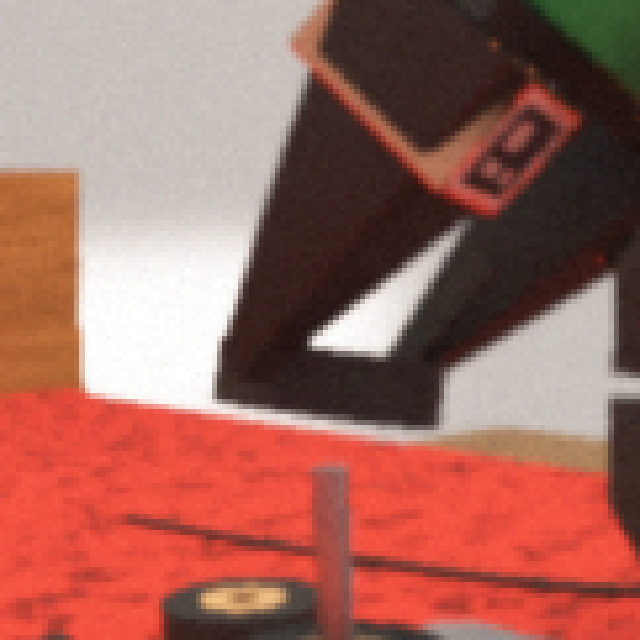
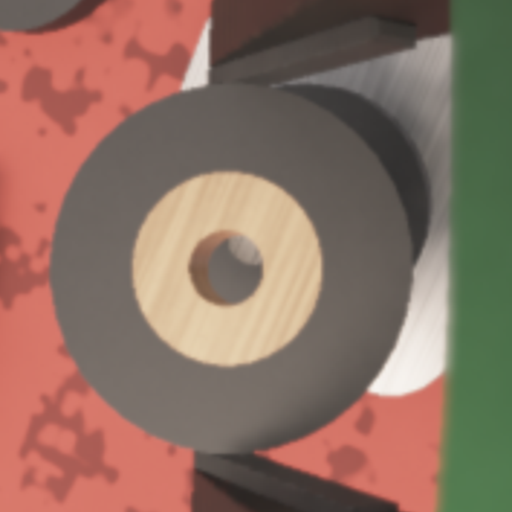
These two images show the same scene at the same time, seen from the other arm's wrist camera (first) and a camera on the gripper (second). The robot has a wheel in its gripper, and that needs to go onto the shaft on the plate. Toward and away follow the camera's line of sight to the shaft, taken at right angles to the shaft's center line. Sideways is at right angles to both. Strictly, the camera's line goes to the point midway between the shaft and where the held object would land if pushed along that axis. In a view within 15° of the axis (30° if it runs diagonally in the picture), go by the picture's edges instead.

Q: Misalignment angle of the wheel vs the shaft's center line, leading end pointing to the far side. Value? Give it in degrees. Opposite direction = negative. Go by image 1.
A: -6

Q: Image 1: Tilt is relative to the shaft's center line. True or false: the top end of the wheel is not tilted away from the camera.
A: False

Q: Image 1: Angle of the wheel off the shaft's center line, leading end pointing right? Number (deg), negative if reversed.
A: -9

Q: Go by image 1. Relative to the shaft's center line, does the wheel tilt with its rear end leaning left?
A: no

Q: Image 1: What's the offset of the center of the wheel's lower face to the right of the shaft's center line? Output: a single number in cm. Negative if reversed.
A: -0.05
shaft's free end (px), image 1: (329, 467)
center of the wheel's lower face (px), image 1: (324, 416)
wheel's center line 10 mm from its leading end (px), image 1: (332, 352)
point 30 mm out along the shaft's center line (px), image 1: (322, 276)
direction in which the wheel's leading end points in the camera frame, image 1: [-0.13, 0.99, -0.03]
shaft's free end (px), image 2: (253, 237)
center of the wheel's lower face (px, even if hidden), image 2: (241, 269)
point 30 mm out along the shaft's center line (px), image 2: (173, 282)
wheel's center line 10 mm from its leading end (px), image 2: (226, 268)
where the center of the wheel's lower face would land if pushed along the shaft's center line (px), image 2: (259, 258)
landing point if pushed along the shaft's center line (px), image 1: (326, 470)
